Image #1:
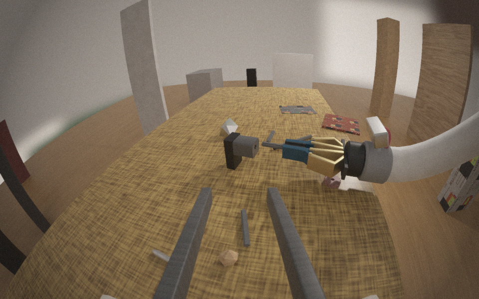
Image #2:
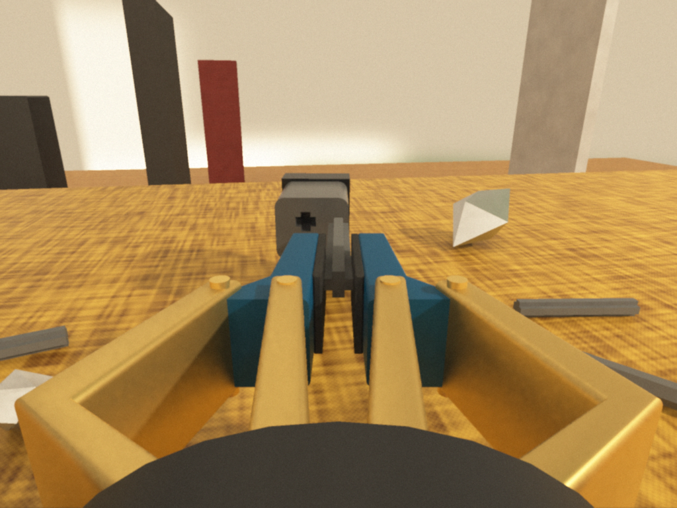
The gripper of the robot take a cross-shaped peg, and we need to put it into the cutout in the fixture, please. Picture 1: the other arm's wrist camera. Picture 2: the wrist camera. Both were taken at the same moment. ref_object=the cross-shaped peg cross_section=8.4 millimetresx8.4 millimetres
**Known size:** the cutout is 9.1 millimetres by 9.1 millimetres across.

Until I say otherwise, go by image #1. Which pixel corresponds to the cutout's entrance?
(255, 147)
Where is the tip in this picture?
(262, 143)
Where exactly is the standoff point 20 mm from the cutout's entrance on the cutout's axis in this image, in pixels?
(266, 148)
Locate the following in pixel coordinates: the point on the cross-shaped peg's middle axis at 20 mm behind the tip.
(273, 145)
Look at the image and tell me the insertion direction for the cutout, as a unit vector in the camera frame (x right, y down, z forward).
[-0.91, -0.16, 0.39]
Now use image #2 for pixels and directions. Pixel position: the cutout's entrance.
(305, 221)
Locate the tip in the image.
(338, 227)
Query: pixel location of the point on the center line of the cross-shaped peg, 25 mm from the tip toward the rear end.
(338, 246)
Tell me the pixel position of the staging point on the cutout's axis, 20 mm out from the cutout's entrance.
(302, 235)
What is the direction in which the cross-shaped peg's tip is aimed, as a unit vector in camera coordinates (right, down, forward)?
[0.00, -0.34, 0.94]
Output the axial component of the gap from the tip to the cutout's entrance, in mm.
8.7
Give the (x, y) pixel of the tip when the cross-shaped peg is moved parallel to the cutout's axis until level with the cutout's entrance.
(338, 221)
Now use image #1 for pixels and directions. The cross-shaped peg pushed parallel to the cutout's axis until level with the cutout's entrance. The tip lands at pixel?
(258, 143)
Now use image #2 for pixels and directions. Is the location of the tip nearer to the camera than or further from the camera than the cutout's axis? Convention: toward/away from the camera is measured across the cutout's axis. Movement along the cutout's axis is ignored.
nearer
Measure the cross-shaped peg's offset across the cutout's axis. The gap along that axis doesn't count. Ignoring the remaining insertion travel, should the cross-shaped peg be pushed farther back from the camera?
Yes.
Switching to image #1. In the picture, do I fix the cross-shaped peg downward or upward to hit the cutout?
Fix it downward in the picture.
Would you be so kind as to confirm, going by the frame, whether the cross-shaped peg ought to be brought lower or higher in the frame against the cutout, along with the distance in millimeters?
Lower, 7.9 mm
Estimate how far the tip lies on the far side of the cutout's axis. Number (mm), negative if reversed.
12.3
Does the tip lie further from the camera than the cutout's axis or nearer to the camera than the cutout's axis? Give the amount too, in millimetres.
12.3 mm further
